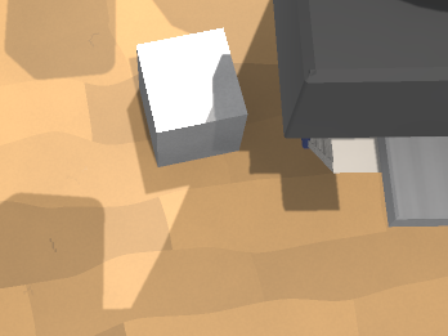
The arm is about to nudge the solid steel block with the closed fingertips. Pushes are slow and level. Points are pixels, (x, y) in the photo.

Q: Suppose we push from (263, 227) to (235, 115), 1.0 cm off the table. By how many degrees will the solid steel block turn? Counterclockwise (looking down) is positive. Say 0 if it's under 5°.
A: 37
